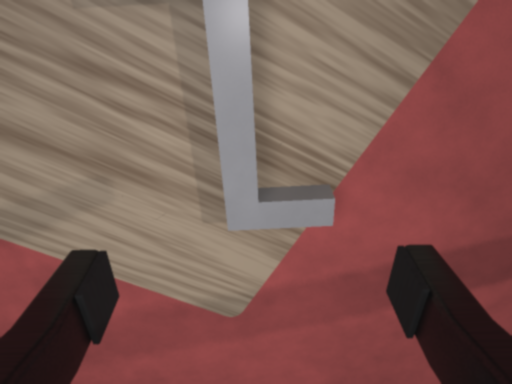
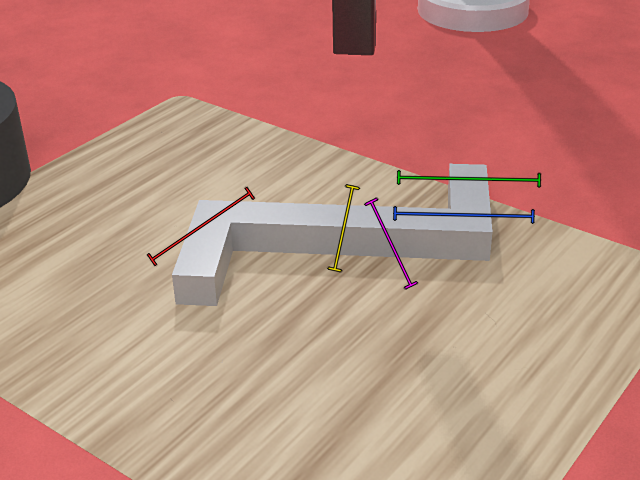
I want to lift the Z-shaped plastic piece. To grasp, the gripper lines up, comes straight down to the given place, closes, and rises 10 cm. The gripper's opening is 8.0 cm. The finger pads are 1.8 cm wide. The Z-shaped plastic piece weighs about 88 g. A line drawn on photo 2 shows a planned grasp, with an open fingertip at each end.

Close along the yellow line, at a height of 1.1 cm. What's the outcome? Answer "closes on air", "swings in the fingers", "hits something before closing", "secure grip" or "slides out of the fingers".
secure grip
